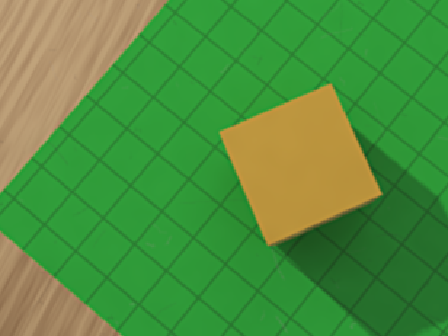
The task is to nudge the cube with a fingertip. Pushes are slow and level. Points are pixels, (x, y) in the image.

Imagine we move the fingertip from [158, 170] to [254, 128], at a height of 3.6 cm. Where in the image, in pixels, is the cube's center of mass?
[301, 169]

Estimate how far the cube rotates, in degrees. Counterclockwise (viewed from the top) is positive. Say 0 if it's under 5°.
-32
